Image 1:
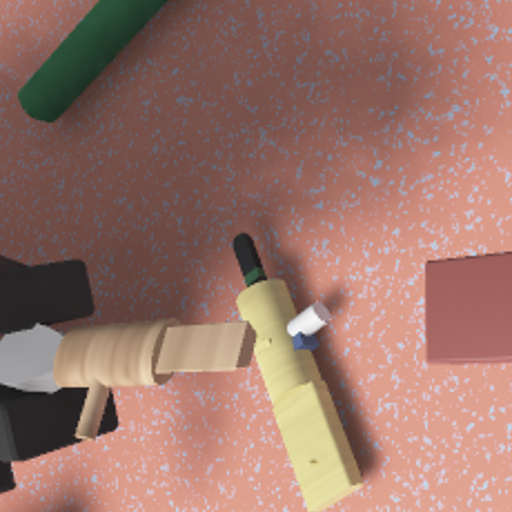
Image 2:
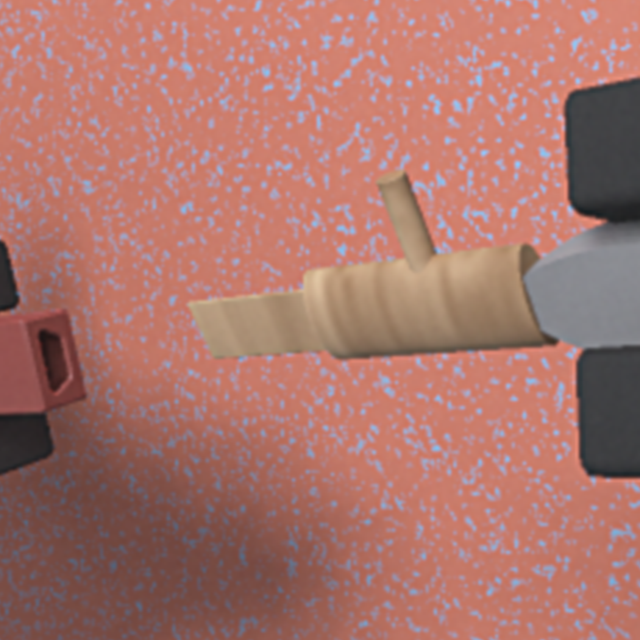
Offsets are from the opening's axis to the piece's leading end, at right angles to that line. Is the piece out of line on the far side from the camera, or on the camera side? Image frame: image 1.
On the camera side, 2.3 mm.
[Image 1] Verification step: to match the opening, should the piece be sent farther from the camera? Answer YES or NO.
YES
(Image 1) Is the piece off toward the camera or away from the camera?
toward the camera
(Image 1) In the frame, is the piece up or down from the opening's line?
It's down from the line in the frame.
